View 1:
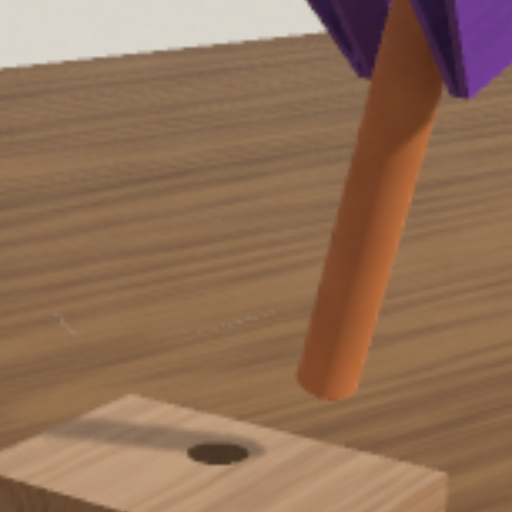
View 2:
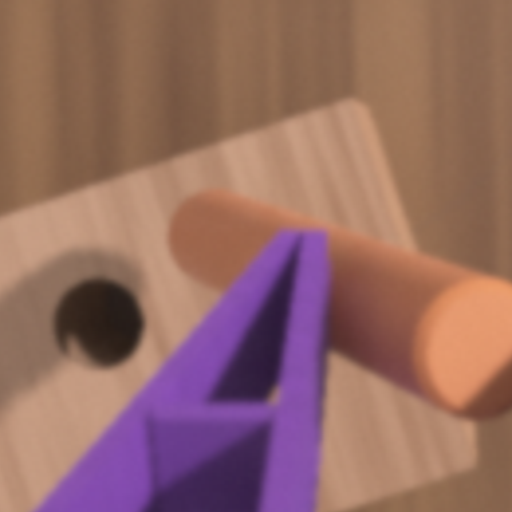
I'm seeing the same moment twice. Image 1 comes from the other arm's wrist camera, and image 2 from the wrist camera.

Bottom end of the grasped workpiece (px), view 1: (325, 383)
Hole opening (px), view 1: (217, 453)
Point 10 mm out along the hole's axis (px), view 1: (218, 391)
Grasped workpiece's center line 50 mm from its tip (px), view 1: (408, 79)
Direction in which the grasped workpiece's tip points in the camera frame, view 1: [-0.15, 0.73, 0.67]
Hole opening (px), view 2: (98, 324)
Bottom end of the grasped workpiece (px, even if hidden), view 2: (213, 235)
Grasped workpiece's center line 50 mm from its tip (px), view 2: (383, 308)
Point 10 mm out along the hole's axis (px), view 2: (80, 332)
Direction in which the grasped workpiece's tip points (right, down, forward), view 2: [-0.36, -0.10, 0.93]
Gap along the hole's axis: 13.1 mm
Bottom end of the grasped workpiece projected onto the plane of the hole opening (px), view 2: (229, 230)
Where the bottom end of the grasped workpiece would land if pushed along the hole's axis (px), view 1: (323, 466)
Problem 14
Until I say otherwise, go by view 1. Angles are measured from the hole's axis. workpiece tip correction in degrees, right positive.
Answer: 10
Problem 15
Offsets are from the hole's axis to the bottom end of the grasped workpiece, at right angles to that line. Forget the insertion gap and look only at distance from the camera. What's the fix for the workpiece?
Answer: Move it away from the camera.
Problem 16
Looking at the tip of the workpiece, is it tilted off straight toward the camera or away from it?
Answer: Away
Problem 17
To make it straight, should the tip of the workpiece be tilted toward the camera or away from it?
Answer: The tip should be tilted 19° toward the camera.
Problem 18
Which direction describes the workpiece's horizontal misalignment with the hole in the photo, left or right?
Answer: Right
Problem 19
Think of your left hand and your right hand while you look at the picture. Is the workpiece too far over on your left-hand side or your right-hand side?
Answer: It's too far over on the right-hand side.
